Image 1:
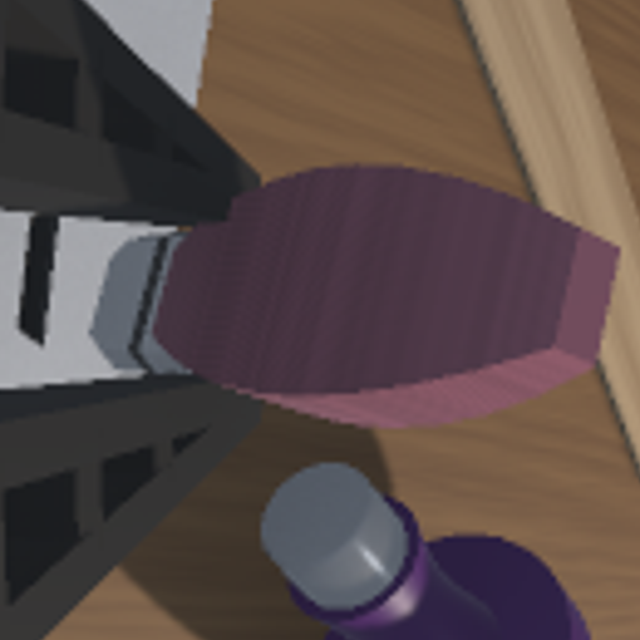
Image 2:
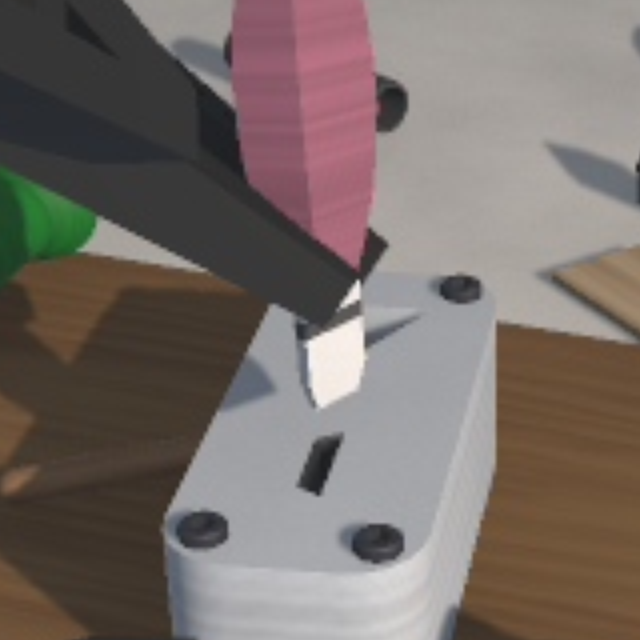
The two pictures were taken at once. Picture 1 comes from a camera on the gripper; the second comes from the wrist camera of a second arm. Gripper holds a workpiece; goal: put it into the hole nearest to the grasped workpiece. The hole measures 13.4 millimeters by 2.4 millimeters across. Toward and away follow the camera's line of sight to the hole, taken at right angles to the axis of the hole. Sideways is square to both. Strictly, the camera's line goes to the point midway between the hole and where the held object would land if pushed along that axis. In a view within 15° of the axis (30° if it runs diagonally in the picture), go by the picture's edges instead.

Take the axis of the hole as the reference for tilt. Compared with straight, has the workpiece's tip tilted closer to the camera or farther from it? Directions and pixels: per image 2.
Closer to the camera.
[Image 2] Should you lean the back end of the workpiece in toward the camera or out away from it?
toward
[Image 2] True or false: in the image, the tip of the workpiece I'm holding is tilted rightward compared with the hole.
True
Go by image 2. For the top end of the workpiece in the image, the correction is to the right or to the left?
right
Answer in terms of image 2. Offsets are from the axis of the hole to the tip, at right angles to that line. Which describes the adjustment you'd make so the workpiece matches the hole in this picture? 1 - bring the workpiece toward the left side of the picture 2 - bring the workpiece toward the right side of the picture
1
